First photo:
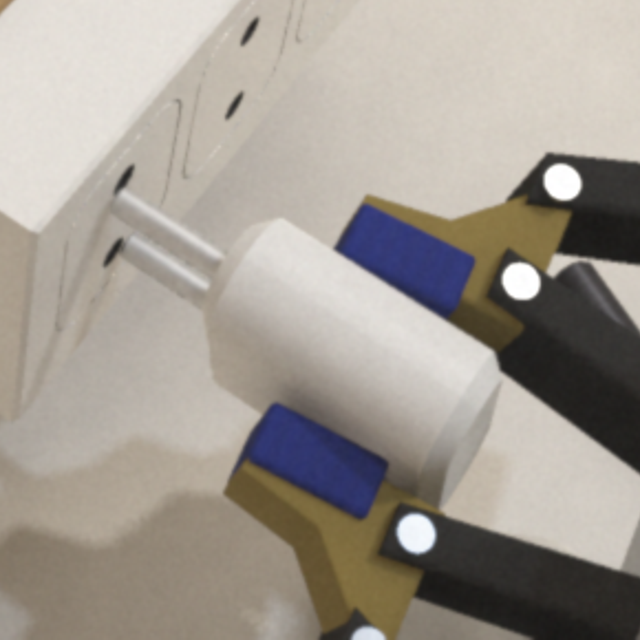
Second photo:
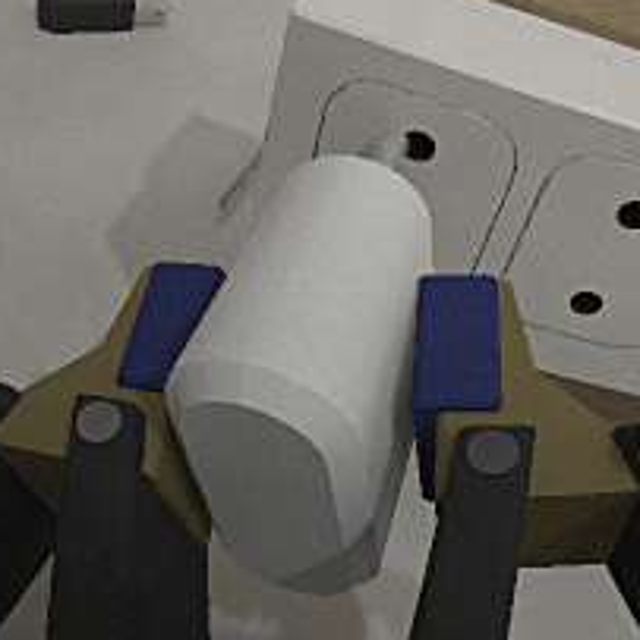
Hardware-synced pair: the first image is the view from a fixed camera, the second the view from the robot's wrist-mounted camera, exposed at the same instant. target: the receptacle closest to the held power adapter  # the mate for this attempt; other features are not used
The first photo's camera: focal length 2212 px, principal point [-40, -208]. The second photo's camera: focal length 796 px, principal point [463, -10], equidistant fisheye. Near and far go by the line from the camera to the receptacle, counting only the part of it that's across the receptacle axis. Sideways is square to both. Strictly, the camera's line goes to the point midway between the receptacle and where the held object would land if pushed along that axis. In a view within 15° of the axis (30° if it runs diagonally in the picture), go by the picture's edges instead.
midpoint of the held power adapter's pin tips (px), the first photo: [122, 221]
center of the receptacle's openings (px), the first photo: [118, 217]
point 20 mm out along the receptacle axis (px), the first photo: [237, 294]
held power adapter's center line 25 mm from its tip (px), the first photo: [272, 319]
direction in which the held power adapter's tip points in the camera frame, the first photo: [-0.80, -0.46, 0.39]
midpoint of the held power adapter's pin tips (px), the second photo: [396, 194]
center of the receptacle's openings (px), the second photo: [401, 196]
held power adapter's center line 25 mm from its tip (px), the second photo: [351, 310]
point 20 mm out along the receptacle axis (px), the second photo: [368, 284]
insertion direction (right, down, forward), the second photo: [0.15, -0.36, 0.92]
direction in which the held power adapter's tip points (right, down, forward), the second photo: [0.15, -0.36, 0.92]
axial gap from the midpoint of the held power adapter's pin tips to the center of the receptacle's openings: 1.0 mm
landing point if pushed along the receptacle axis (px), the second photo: [397, 190]
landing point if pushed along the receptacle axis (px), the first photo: [116, 217]
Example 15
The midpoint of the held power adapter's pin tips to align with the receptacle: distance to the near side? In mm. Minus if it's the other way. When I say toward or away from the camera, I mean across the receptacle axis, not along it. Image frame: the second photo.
-0.7
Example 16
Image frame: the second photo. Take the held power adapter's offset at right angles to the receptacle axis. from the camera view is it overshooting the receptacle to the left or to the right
to the left
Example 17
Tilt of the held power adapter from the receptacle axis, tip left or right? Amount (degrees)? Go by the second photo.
0 degrees
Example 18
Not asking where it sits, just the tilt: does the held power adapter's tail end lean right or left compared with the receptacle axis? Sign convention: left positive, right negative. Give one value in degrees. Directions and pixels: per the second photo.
0
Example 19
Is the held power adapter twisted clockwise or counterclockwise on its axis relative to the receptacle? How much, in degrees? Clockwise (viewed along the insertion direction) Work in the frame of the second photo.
16 degrees counterclockwise
